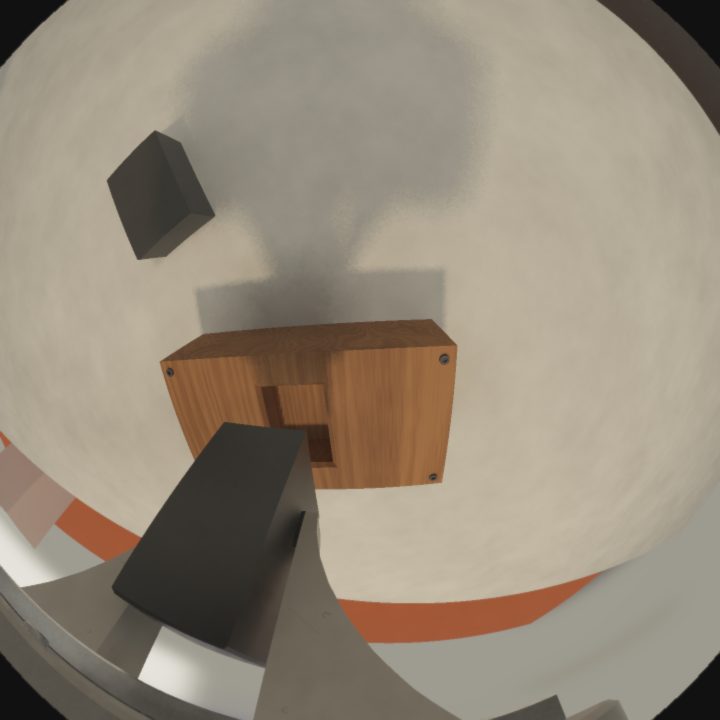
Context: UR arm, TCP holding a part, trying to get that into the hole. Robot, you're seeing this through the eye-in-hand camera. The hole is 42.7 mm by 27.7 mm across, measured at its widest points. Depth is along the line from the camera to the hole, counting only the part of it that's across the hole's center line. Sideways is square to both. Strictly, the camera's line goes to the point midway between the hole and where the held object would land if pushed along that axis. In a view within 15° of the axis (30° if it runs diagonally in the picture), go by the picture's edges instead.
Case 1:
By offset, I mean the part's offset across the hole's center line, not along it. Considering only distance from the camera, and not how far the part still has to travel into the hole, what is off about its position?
It is too close to the camera
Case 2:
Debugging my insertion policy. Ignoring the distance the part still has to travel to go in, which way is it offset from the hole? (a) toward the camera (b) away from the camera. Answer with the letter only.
a
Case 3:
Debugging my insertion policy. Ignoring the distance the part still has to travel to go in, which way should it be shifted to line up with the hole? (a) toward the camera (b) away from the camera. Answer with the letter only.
b
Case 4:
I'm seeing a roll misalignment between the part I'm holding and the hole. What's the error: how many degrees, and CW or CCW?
3° CW
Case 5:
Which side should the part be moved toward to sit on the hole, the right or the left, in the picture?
right
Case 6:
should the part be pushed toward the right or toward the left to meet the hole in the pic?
toward the right
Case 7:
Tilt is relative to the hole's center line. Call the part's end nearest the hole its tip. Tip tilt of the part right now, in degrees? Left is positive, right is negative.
-4°
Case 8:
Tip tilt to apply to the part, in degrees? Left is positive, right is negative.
+4°
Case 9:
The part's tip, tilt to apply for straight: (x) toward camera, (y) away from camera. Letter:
y
